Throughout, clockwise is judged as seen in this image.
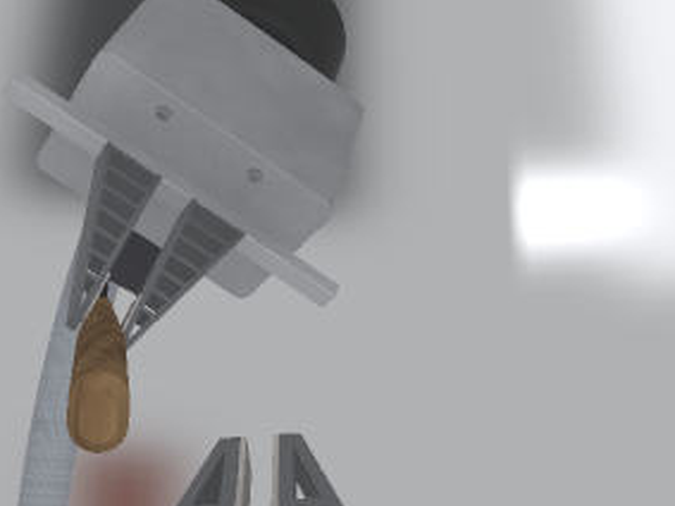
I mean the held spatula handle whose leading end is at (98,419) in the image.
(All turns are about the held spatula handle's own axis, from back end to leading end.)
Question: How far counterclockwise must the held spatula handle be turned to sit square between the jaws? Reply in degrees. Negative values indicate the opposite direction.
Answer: -28
